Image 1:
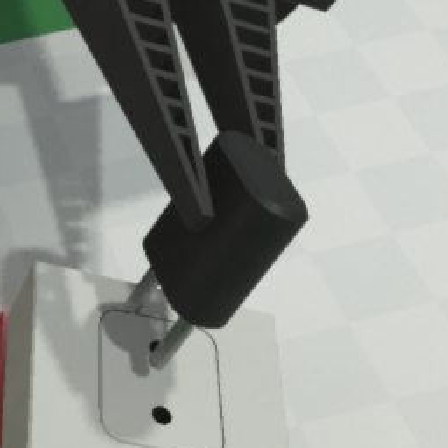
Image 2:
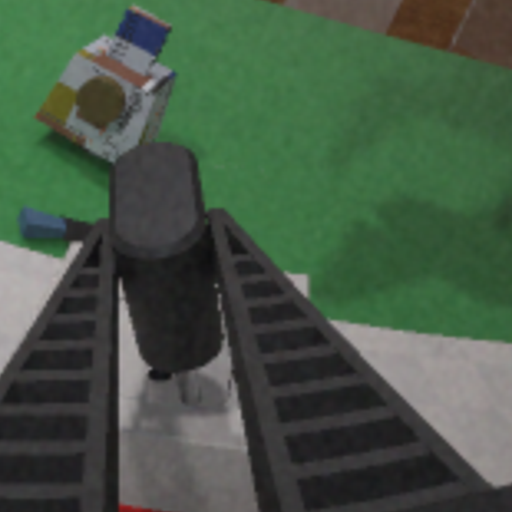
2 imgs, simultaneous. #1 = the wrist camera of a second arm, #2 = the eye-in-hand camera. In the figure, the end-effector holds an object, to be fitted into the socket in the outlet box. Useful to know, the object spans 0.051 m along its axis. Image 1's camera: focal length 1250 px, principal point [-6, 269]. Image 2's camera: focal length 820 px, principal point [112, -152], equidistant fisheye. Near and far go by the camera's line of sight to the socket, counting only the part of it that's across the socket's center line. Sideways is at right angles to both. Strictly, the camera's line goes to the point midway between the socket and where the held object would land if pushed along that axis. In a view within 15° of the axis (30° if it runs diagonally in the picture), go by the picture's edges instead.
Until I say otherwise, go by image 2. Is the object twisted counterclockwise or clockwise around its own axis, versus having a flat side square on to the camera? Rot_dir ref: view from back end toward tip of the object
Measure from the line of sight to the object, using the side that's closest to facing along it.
clockwise
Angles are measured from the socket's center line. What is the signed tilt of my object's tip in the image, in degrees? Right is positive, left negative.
12°
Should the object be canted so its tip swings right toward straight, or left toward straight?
Left
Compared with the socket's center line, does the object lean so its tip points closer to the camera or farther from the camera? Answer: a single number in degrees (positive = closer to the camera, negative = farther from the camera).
-14
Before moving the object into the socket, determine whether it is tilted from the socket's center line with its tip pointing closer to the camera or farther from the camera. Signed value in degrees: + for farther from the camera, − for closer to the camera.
14
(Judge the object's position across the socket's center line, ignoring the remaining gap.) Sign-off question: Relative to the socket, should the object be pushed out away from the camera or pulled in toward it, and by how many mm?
Out away from the camera, 9 mm
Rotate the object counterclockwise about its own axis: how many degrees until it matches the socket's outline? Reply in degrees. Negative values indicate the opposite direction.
-12
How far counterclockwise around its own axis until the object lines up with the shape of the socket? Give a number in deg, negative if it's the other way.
-12
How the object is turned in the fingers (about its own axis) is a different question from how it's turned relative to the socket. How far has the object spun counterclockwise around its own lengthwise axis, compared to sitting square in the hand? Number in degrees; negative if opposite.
-1
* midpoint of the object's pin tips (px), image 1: [142, 336]
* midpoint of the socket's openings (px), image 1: [160, 381]
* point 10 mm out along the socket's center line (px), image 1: [176, 358]
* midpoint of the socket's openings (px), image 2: [166, 349]
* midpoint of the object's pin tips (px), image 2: [188, 364]
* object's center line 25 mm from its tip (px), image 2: [173, 289]
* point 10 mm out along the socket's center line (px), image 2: [171, 315]
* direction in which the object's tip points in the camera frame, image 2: [0.17, 0.95, 0.27]
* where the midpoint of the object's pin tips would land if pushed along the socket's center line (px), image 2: [186, 377]
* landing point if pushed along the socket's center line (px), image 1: [136, 345]
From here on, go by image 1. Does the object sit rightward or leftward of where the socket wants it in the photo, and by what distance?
Leftward, 9 mm
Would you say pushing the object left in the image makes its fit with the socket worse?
Yes
